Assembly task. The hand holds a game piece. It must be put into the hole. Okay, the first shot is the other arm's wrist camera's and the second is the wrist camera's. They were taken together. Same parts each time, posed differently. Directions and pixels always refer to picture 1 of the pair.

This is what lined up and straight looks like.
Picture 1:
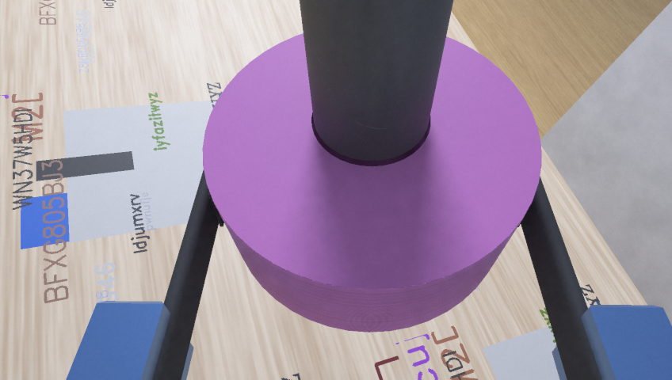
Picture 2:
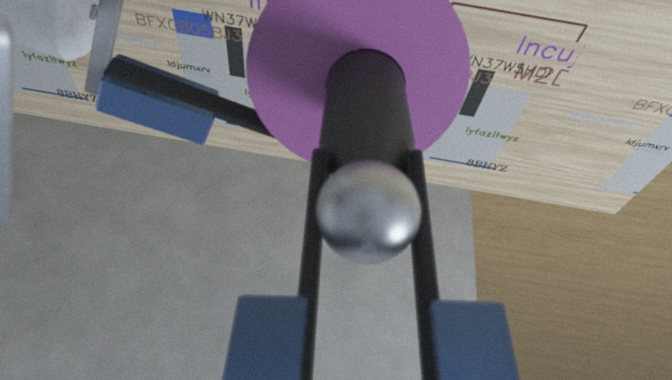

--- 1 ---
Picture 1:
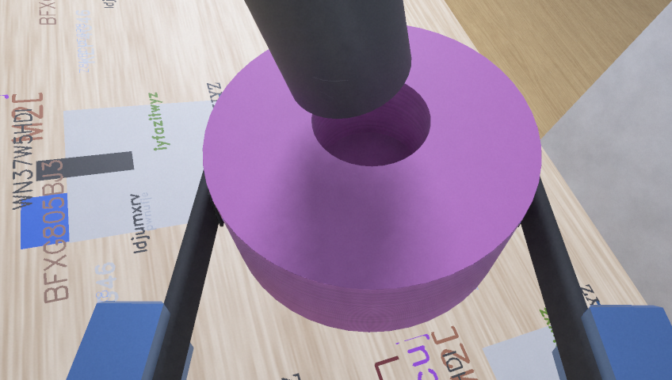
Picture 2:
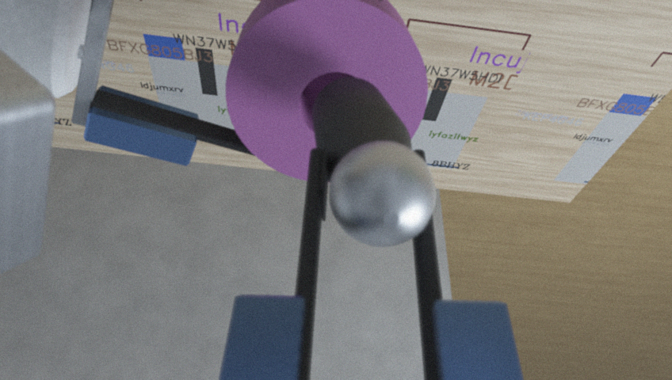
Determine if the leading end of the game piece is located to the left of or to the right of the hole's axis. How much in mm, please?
Left, 5.2 mm

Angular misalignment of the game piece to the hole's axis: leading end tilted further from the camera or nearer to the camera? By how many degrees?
Further, 4°

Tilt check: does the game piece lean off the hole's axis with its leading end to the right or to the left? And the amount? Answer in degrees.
Right, 12°

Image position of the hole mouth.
(370, 117)

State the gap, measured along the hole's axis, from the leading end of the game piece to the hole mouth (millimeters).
13.3 mm

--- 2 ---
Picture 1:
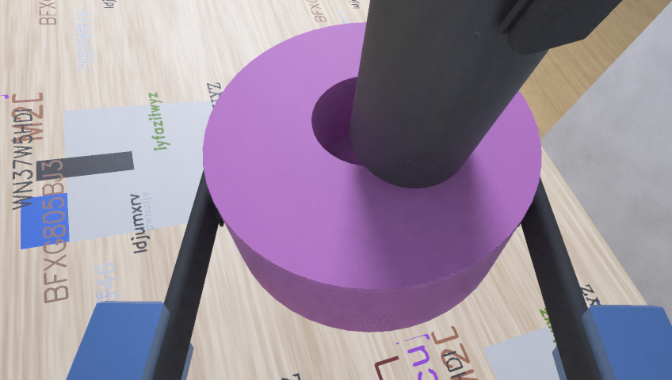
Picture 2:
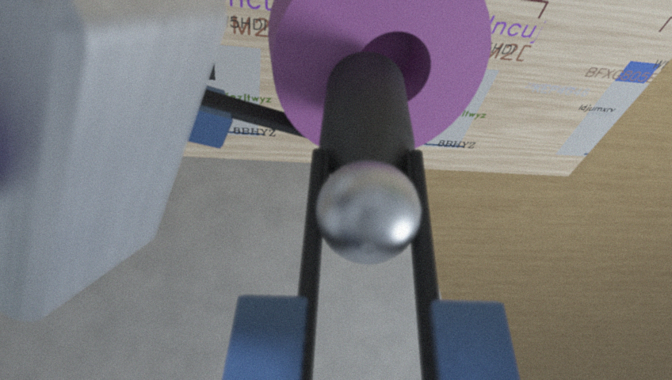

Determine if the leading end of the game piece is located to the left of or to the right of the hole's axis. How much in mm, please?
Right, 9.5 mm

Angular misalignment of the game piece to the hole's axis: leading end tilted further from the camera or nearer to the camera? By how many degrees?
Further, 10°

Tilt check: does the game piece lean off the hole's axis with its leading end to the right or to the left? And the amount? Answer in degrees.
Left, 7°

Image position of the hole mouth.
(370, 117)

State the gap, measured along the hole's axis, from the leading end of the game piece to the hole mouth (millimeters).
2.9 mm
